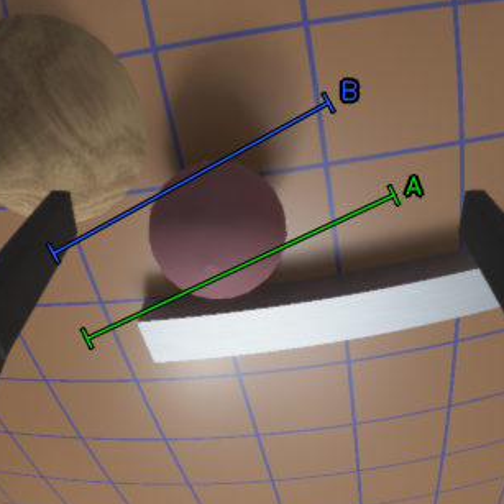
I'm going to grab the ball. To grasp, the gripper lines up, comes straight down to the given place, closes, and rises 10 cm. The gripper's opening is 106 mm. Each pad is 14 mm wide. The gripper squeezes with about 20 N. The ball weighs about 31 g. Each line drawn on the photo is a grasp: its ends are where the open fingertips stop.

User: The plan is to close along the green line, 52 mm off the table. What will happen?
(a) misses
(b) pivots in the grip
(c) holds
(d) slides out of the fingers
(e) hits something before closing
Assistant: a
